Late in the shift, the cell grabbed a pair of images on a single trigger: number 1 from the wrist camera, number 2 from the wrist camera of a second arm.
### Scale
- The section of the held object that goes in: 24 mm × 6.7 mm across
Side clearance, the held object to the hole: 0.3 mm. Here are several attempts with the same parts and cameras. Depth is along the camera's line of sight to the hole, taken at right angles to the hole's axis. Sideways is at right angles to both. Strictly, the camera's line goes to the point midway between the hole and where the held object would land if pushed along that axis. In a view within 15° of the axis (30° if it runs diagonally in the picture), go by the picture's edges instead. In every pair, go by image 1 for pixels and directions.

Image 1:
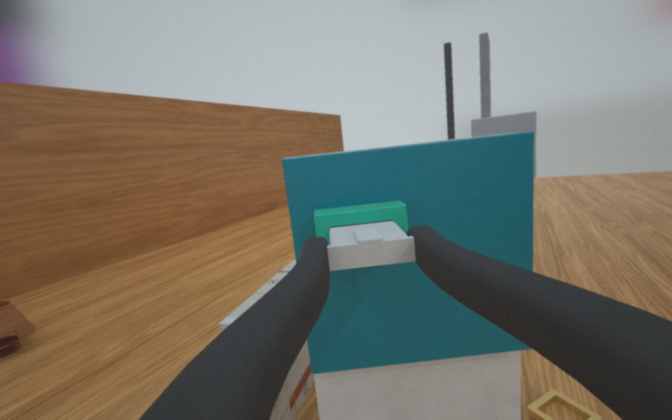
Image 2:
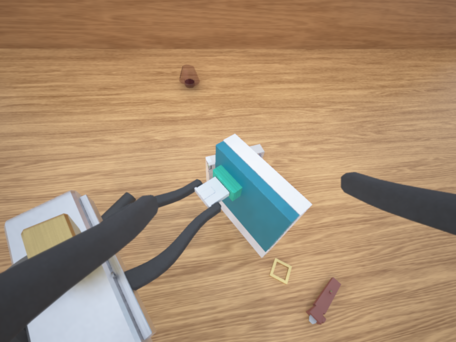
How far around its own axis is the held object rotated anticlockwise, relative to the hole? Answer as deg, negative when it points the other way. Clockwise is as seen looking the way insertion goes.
0
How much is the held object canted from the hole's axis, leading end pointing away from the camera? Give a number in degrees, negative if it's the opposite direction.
0
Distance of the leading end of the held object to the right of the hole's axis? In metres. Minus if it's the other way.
0.000
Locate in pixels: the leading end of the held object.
x=362, y=233
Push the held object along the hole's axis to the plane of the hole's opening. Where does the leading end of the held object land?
x=362, y=232

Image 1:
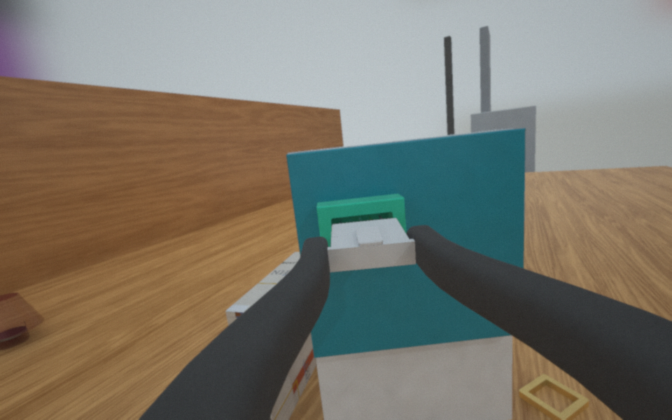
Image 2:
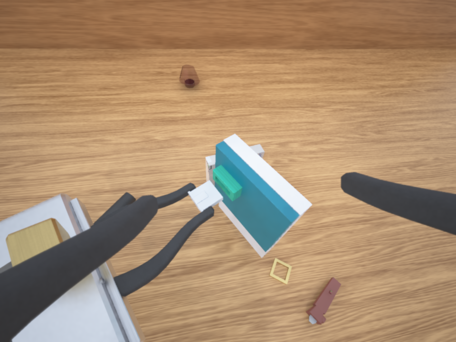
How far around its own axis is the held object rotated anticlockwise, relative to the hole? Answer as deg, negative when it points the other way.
0
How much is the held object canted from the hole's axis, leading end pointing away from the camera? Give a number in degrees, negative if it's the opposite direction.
-3
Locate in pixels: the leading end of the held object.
x=364, y=229
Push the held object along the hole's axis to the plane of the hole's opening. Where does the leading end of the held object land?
x=362, y=224

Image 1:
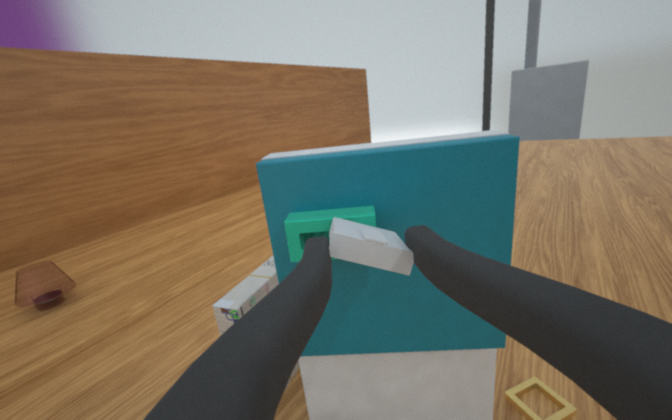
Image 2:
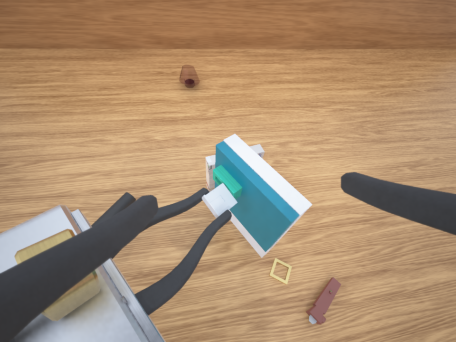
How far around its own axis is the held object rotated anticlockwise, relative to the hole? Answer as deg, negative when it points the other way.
-21
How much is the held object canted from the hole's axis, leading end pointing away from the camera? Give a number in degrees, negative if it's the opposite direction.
8
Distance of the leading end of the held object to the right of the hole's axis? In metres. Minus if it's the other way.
0.011
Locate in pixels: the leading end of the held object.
x=362, y=233
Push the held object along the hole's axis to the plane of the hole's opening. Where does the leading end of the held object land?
x=362, y=231

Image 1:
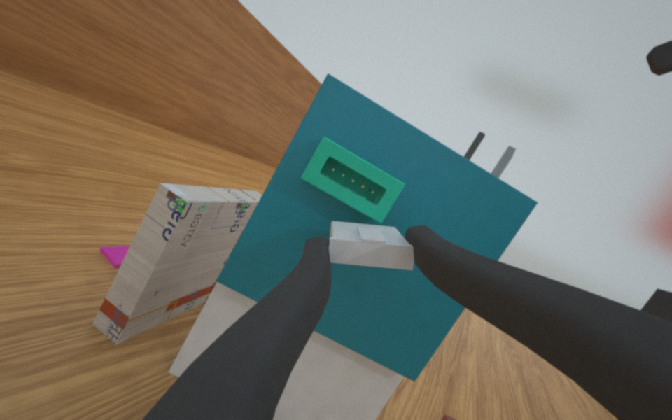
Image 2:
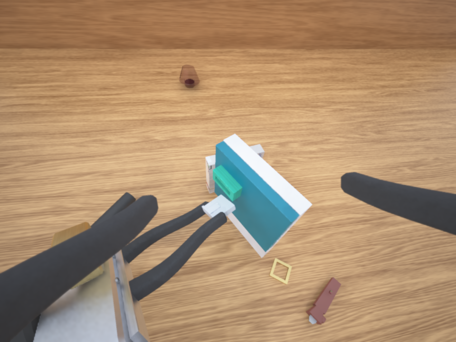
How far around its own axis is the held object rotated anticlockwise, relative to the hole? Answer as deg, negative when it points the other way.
24
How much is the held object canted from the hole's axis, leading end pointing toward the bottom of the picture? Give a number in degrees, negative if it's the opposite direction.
-1
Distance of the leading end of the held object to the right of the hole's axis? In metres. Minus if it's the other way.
0.004
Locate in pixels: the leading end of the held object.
x=362, y=232
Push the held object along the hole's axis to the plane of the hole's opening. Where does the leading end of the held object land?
x=362, y=231
